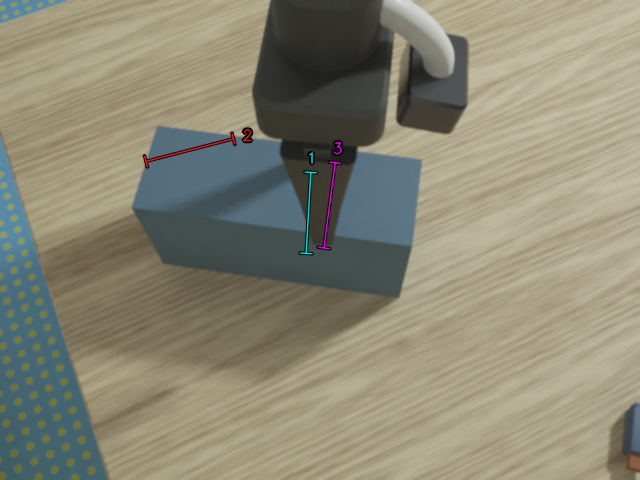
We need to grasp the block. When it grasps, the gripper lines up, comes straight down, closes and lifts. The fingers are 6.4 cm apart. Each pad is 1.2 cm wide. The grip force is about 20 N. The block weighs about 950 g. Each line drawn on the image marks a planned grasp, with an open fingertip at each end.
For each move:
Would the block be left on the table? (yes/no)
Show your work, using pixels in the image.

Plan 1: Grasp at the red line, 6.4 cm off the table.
Open fingertips: (145, 161) and (233, 138)
Way in: clear.
The fingers overlap it by 2.8 cm from their tips.
They meet a corner or a slope.
That's too steep for friction to hold.
Answer: yes
